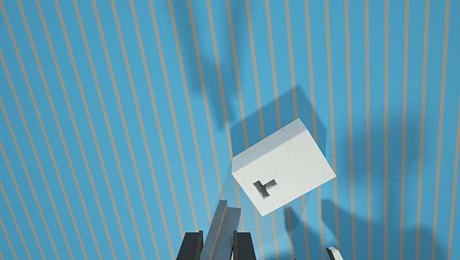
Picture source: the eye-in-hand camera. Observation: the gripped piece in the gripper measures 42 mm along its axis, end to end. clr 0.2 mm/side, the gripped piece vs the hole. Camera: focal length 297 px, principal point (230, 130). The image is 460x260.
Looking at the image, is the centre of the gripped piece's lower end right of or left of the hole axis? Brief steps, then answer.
Tip at (230, 209), hole at (266, 186)
Gap along the axis ≈ 19.0 mm
Pushed straight in, it lands at (231, 192)
Its miss has a component of 35.2 px left
Scale that way ≈ 1.7 px/mm
Offset = 35.2 / 1.7 = 20.7 mm
=> left
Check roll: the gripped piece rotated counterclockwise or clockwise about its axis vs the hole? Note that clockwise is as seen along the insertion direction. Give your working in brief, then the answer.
Across its tip, its midline runs from (219, 208) to (241, 210)
Matched to the hole, that would run from (221, 213) to (239, 205)
So it's rolled about 34° clockwise
=> clockwise
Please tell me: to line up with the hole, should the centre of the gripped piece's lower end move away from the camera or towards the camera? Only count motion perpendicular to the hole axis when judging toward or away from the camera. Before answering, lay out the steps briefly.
Tip at (230, 209), hole at (266, 186)
Gap along the axis ≈ 19.0 mm
Pushed straight in, it lands at (231, 192)
Its miss has a component of 4.5 px away from the camera
Scale that way ≈ 1.52 px/mm
Offset = 4.5 / 1.52 = 3.0 mm
=> towards
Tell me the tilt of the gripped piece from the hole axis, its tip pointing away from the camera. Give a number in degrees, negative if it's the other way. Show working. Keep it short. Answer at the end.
Tip at (230, 209)
30 mm back along its center line: (219, 250)
If it were straight, that would be at (227, 247)
The difference has a component of 3.9 px away from the camera
At about 1.92 px/mm, that's 3.9 / 1.92 = 2.0 mm
Its rear end leans asin(2.0 / 30) = 4° that way, so its tip points towards the camera
=> -4
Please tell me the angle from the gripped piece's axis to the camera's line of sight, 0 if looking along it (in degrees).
37°
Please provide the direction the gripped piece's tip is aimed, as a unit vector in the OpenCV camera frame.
[0.17, -0.35, 0.92]
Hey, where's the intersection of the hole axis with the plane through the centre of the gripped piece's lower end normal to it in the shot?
(269, 203)
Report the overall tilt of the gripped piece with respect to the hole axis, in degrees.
9°
